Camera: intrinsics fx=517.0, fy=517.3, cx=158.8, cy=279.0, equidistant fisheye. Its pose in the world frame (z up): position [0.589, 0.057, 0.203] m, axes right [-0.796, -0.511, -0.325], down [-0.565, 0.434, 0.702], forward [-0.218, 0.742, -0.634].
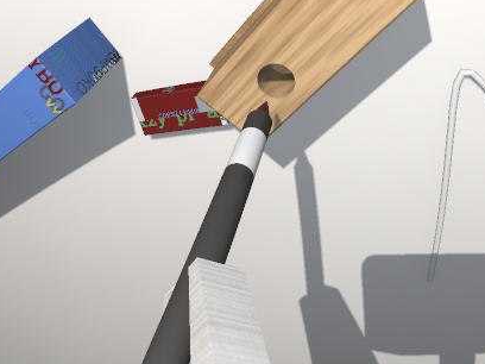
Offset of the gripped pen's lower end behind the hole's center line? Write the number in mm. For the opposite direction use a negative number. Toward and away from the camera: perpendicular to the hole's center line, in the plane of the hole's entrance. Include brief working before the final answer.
Leading end at [266, 102], hole at [276, 81]
Gap along the axis ≈ 11.6 mm
Pushed straight in, it lands at [271, 87]
Its miss has a component of 7.8 px away from the viewer
Scale that way ≈ 2.55 px/mm
Offset = 7.8 / 2.55 = 3.1 mm
So: 3.1
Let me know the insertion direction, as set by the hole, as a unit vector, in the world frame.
[0.00, 0.00, -1.00]
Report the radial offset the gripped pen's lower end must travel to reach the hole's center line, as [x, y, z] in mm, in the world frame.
[0.6, -3.1, 0.0]
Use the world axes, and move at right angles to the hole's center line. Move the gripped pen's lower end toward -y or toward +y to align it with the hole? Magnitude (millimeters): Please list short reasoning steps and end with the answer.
Move to the right ≈ 0.6 mm, along [-0.93, -0.37, 0.00]
Move away from the viewer ≈ -3.1 mm, along [-0.37, 0.93, 0.00]
y: 0.6 × -0.37 + -3.1 × 0.93 = -3.1 mm
So: -y, 3.1 mm
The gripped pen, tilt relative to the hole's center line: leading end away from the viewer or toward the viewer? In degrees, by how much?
0°
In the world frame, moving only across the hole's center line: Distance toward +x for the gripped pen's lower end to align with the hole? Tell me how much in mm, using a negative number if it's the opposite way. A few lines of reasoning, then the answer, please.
Move to the right ≈ 0.6 mm, along [-0.93, -0.37, 0.00]
Move away from the viewer ≈ -3.1 mm, along [-0.37, 0.93, 0.00]
x: 0.6 × -0.93 + -3.1 × -0.37 = 0.6 mm
So: 0.6
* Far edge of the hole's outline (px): [270, 96]
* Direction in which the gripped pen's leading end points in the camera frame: [0.32, -0.70, 0.63]
